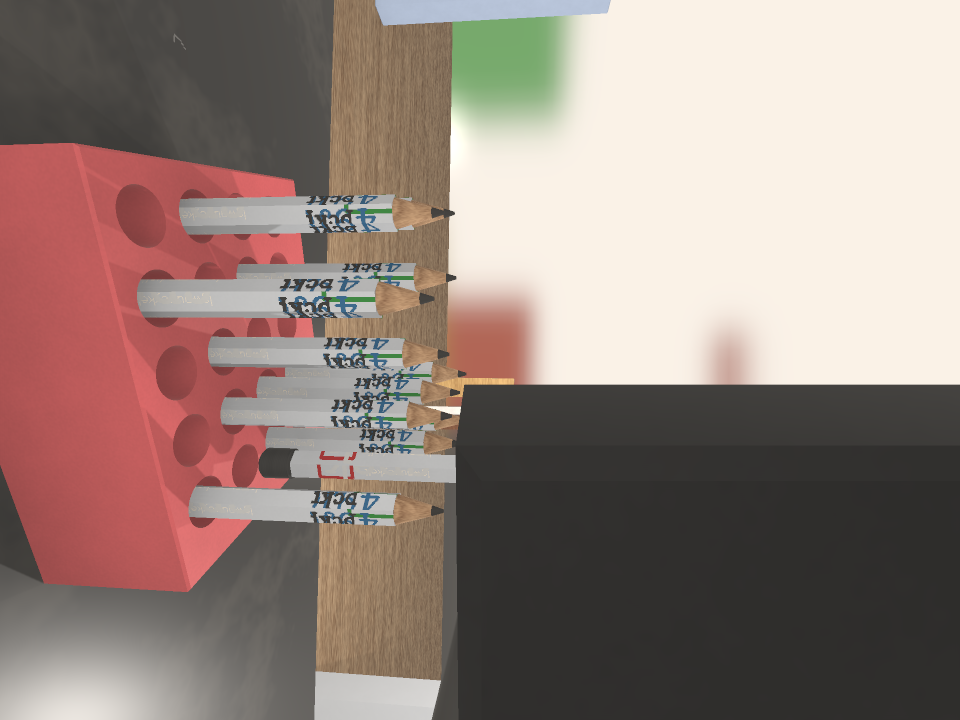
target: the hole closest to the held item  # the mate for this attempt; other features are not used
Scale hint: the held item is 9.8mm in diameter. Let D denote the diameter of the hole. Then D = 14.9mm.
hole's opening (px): [245, 466]
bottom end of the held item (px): [265, 462]
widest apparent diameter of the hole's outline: 46 px
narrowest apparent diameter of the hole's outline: 25 px
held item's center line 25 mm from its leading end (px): [337, 464]
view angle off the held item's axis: 60°
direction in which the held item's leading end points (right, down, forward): [-1.00, -0.01, 0.09]
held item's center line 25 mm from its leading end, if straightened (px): [337, 464]
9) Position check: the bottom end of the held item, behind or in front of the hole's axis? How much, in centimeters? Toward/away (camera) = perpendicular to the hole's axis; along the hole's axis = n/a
in front, 0.30 cm
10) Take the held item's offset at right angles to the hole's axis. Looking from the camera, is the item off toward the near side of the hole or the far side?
Near side
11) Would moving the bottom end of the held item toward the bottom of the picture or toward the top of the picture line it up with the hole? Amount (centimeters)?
down, 0.14 cm
